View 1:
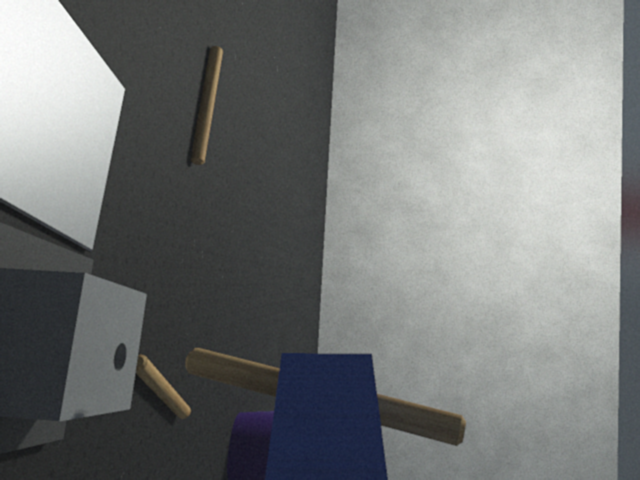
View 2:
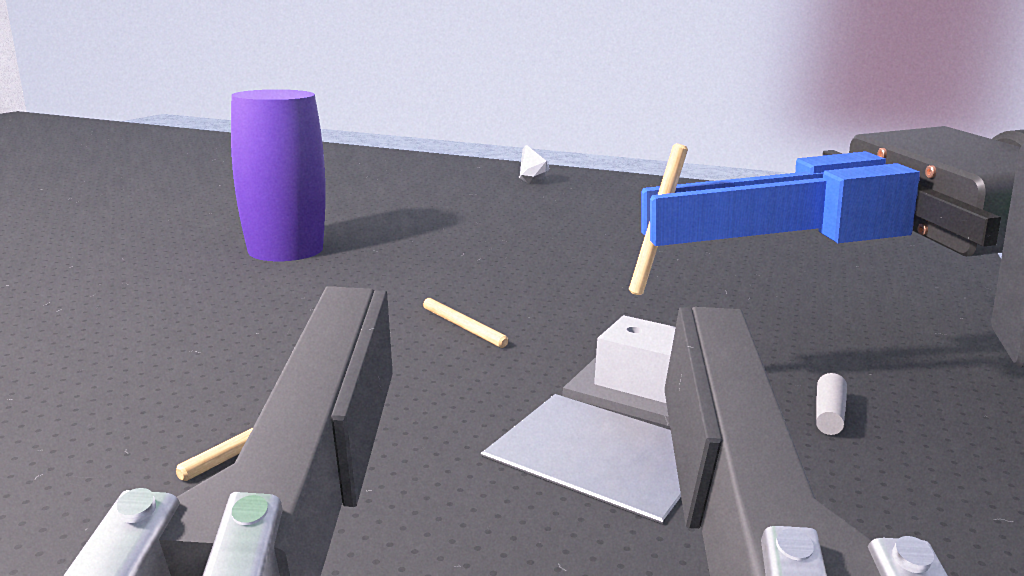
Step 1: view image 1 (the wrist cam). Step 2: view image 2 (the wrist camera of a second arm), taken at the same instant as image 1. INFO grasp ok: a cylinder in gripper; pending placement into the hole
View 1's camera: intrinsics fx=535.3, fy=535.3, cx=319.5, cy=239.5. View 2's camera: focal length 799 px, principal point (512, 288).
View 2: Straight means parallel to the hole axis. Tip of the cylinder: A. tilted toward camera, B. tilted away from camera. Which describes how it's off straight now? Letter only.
A

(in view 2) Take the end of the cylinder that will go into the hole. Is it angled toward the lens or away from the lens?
Toward the lens

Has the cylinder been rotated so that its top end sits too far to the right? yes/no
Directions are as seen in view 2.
yes

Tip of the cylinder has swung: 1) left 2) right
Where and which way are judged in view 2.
1

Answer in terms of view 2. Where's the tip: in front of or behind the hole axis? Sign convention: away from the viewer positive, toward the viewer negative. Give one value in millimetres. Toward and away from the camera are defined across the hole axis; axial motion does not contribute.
-0.3
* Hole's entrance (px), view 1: (120, 357)
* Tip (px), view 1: (190, 359)
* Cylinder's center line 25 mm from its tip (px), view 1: (287, 385)
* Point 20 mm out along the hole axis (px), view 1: (201, 362)
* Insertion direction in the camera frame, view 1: [-0.99, -0.05, 0.09]
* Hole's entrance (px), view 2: (634, 329)
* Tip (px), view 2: (635, 293)
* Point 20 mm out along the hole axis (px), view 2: (638, 286)
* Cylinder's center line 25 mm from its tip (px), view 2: (652, 237)
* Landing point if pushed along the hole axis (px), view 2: (632, 329)
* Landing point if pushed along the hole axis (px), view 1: (121, 354)
